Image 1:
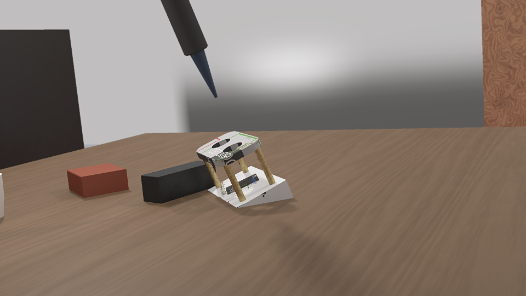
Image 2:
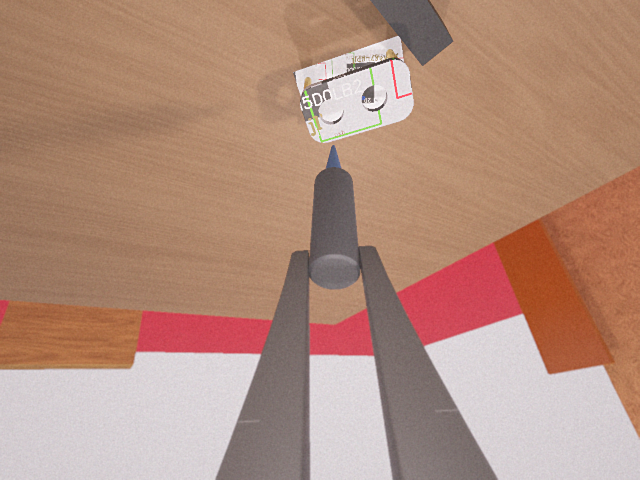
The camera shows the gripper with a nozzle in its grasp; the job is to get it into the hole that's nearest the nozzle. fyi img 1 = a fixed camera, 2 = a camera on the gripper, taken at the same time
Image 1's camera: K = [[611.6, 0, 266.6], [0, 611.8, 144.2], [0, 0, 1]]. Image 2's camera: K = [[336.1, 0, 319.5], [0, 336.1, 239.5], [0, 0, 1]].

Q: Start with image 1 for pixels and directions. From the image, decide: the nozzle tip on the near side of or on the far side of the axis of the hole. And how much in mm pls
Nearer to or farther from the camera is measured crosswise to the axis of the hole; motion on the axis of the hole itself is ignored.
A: far side, 0.1 mm
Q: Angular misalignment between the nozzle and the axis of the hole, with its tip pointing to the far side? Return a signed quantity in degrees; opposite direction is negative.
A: +1.6
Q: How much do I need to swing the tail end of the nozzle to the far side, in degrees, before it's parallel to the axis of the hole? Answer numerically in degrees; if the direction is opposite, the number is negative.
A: +1.6
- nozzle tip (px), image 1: (216, 97)
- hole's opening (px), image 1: (232, 147)
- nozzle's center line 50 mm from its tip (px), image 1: (189, 33)
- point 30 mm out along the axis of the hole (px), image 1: (216, 111)
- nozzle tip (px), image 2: (333, 146)
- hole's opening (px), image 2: (331, 112)
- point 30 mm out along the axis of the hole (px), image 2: (332, 131)
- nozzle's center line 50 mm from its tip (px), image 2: (333, 199)
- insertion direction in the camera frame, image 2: [0.00, -0.66, 0.75]
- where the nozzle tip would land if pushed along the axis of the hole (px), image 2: (331, 119)
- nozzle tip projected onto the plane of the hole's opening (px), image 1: (238, 144)
